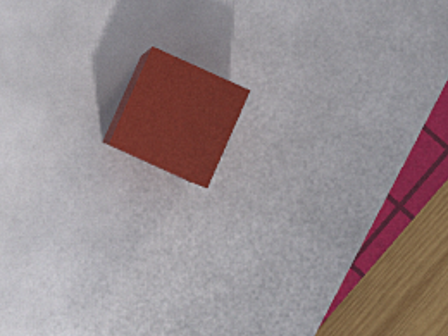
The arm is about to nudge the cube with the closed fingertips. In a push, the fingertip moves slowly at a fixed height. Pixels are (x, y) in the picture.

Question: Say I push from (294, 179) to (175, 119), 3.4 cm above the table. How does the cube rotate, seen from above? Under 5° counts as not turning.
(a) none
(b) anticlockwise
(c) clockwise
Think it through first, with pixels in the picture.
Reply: In the picture, it goes mostly left.
The center of mass is at (172, 117).
The push's line passes through the center of mass.
Pushing left, through the center of mass, slides it with almost no turn.
Answer: a
